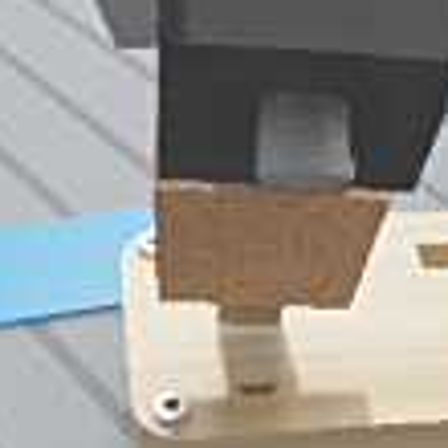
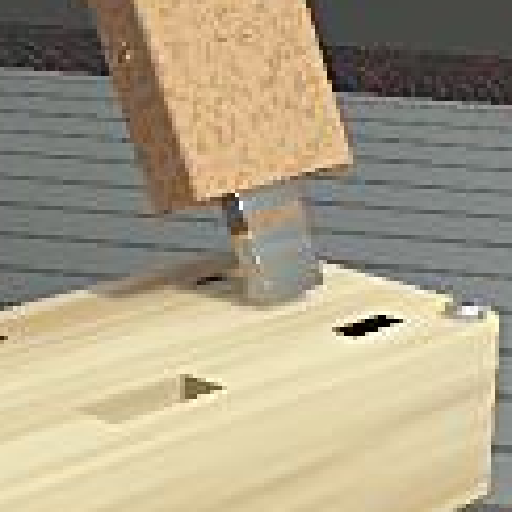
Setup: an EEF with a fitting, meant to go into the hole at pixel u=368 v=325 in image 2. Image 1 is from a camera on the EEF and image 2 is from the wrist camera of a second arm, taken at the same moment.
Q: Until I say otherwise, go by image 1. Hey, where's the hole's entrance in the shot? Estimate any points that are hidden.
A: (235, 265)
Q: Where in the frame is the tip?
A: (248, 314)
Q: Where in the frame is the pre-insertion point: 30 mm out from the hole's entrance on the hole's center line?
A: (234, 110)
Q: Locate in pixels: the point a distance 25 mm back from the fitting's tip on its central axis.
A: (260, 240)
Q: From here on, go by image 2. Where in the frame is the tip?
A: (289, 295)
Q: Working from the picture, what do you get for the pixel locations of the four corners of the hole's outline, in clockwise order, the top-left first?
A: (330, 330), (381, 314), (405, 321), (355, 338)
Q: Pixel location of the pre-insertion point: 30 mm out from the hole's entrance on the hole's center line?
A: (377, 96)
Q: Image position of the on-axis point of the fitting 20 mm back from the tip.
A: (244, 151)
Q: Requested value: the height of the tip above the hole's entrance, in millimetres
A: 1.2
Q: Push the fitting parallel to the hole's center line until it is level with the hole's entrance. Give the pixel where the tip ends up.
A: (289, 304)
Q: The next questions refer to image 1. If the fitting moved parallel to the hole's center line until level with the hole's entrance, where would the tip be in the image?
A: (248, 320)
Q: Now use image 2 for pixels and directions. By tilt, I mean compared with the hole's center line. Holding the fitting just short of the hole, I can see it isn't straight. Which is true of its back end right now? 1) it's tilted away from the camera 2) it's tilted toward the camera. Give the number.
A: 1
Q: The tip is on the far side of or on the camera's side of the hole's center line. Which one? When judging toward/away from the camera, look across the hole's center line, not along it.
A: Far side
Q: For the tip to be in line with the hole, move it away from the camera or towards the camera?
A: Towards
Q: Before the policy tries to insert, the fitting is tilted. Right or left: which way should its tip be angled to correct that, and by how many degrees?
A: Left, 19 degrees
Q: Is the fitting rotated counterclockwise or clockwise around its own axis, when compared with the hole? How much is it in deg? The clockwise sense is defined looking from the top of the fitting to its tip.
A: 6° clockwise
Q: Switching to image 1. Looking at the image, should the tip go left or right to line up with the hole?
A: Left
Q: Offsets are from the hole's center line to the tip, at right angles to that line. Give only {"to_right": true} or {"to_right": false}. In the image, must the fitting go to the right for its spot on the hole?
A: {"to_right": false}
